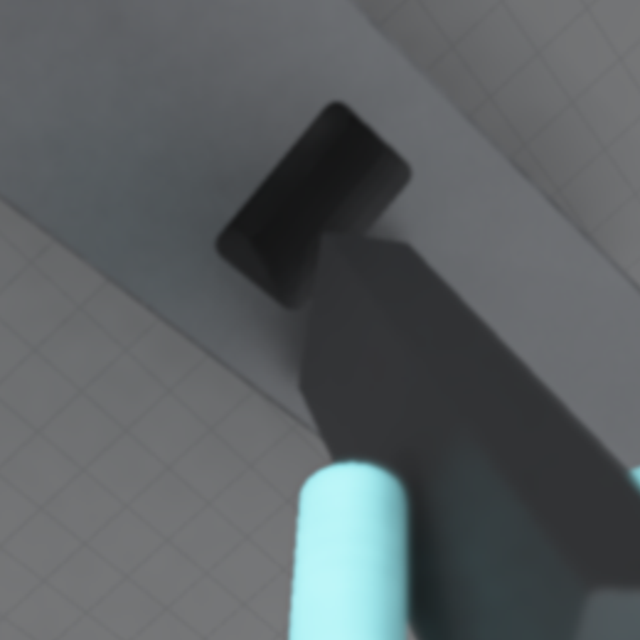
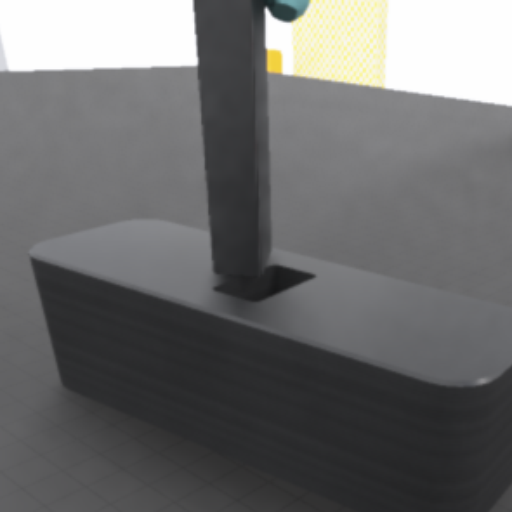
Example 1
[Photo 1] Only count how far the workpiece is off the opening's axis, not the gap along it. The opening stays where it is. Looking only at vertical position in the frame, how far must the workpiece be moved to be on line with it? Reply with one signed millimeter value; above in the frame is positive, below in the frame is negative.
+12 mm
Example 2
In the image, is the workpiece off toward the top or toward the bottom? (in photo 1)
Bottom
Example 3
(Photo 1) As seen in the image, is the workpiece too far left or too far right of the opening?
Too far right
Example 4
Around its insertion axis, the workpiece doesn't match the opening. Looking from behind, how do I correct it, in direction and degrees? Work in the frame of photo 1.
Clockwise by 32°
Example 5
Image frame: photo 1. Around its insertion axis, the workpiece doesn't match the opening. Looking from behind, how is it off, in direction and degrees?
Counter-clockwise by 32°
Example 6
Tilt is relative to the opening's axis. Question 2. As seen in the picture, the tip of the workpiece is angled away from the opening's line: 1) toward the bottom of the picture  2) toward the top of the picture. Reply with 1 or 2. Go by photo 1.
1
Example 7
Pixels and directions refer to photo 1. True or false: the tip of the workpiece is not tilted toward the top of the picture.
True
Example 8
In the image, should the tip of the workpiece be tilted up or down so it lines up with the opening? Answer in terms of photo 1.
up
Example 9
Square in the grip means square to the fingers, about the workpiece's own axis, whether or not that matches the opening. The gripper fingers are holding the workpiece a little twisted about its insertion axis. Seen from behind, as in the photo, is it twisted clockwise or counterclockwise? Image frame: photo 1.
Clockwise
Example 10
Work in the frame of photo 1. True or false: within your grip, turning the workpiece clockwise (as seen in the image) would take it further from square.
True
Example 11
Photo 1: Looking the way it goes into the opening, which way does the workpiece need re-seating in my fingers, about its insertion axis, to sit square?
Counterclockwise
